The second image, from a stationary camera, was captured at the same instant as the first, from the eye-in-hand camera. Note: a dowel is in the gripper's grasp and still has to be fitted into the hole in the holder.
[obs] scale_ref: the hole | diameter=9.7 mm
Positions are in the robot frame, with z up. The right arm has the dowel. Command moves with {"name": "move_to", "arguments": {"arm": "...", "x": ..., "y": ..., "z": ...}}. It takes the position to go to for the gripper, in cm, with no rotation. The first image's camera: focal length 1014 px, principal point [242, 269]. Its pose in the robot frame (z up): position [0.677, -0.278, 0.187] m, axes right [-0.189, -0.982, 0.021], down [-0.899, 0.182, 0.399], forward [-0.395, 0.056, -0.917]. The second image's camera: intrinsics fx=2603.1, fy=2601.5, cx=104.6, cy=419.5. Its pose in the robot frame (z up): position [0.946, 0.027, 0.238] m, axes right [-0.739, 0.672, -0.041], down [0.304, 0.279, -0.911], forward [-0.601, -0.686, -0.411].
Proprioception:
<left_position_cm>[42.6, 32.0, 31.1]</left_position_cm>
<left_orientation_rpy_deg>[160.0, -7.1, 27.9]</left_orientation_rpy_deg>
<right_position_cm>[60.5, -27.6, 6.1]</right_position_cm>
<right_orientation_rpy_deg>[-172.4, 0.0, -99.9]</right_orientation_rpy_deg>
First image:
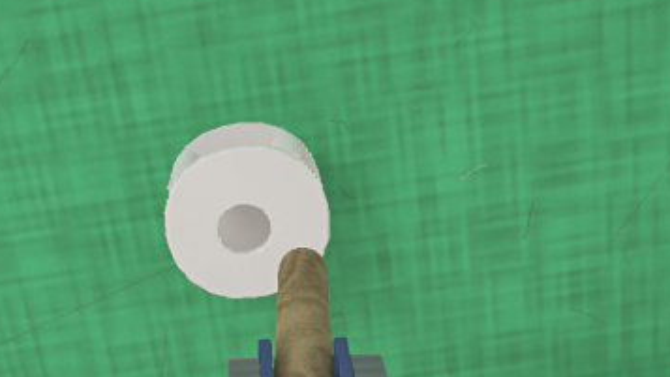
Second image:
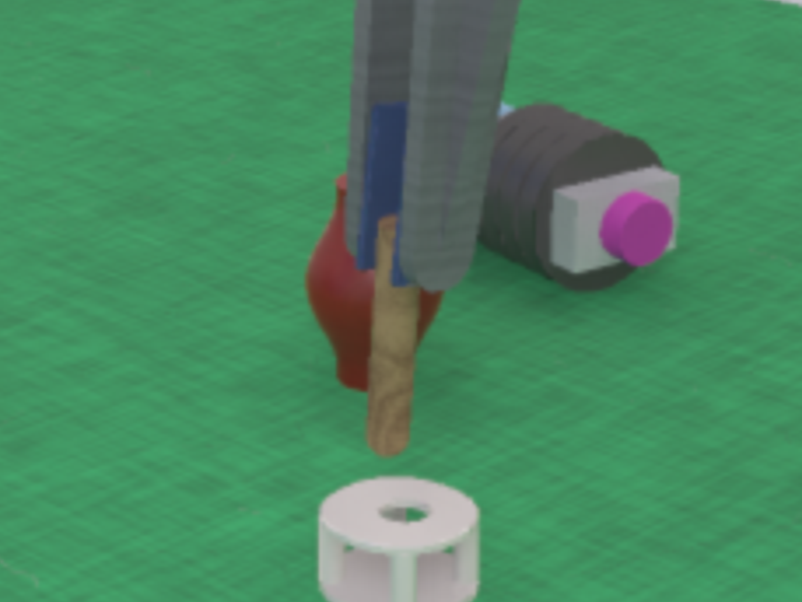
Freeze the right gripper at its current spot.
{"name": "move_to", "arguments": {"arm": "right", "x": 60.5, "y": -27.6, "z": 6.1}}

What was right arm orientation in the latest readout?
[-172.4, 0.0, -99.9]
